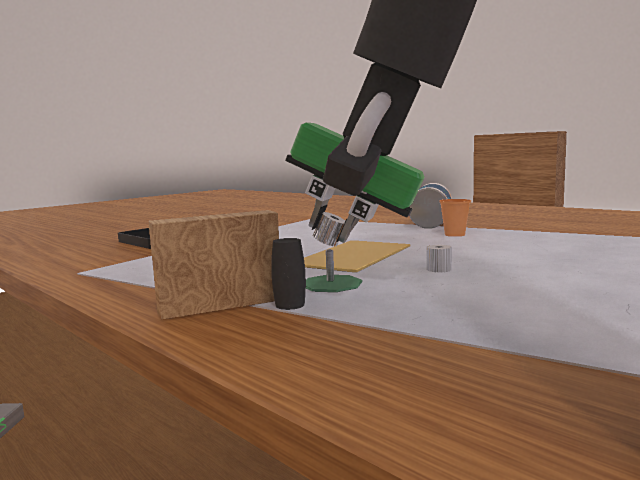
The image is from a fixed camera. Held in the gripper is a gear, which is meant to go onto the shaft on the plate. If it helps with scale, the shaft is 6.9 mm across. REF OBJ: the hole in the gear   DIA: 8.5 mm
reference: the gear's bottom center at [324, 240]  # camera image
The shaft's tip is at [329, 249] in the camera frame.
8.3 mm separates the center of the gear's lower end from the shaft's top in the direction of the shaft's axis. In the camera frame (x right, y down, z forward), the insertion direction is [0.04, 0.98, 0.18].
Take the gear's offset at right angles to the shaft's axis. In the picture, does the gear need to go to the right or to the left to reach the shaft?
It needs to go to the right.
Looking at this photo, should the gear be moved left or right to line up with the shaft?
It should be moved right.
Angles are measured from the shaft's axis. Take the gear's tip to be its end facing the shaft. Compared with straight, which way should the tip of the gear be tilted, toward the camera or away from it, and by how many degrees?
Toward the camera, 7.1°
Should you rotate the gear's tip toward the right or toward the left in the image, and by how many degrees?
Toward the right, 24.6°
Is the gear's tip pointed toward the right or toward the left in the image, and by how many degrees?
Toward the left, 24.6°
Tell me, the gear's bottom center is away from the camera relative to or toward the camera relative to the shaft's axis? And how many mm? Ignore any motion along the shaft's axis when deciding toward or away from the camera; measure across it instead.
Can't tell exactly from this view: somewhere between 14.0 mm toward and 5.0 mm away. I'd look again from closer, or from another side.
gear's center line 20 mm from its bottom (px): [333, 220]
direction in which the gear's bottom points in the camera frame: [-0.38, 0.88, 0.27]
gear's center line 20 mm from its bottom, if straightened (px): [324, 217]
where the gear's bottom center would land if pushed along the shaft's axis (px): [325, 249]
